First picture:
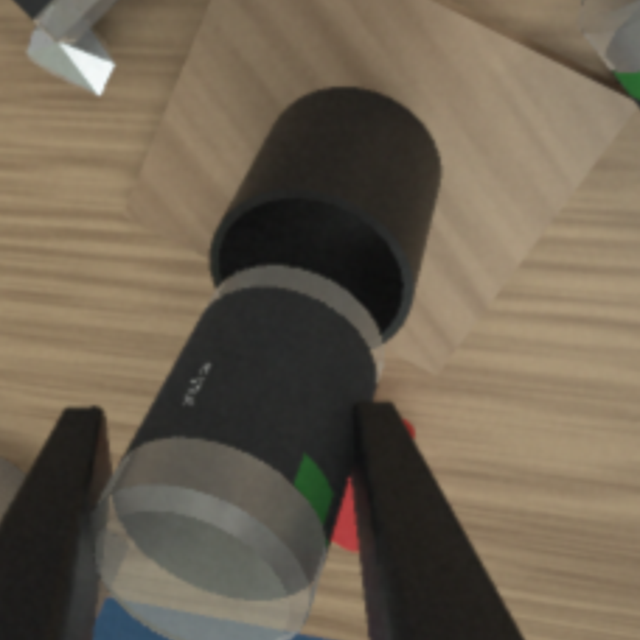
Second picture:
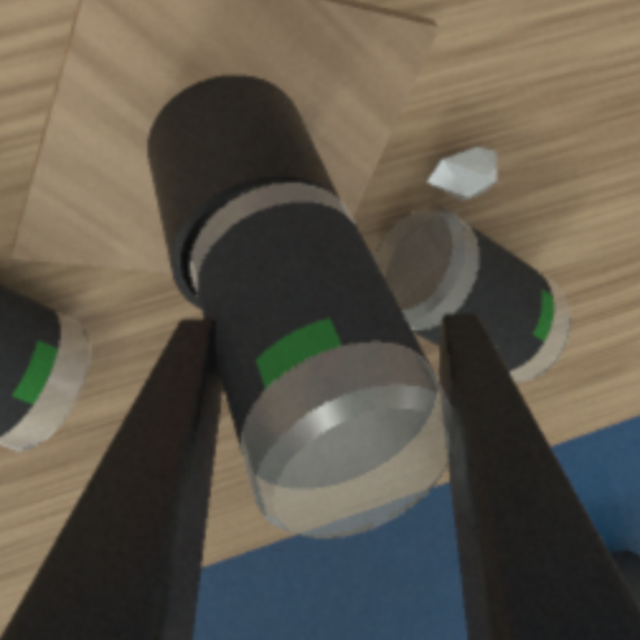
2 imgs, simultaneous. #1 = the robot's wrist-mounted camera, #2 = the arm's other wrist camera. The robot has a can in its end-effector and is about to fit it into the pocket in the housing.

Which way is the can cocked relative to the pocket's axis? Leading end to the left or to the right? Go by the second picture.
Left
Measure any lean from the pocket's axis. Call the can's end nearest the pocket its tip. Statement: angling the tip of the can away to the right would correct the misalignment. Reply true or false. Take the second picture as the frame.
true
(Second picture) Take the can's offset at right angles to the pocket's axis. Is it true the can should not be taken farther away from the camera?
No
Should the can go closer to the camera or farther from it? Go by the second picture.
Farther
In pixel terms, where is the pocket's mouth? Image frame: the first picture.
[308, 278]
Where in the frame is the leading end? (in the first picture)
[295, 333]
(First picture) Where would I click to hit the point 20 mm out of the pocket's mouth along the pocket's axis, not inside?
[276, 361]
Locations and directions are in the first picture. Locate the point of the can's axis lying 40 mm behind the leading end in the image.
[210, 536]
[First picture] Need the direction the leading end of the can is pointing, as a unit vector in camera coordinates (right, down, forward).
[0.30, -0.49, 0.82]
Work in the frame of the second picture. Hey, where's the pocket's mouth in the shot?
[263, 251]
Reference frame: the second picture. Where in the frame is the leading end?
[271, 244]
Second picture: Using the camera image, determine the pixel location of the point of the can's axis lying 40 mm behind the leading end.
[346, 431]
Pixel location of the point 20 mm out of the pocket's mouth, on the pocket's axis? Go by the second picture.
[290, 331]
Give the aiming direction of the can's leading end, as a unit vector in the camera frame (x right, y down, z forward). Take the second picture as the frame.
[-0.32, -0.50, 0.80]
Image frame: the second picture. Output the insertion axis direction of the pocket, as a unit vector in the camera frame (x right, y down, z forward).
[-0.29, -0.51, 0.81]
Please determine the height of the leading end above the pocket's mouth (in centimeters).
0.60 cm
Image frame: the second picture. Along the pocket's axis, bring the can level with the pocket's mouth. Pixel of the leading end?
[264, 222]
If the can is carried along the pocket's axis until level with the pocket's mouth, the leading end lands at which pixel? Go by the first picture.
[304, 310]
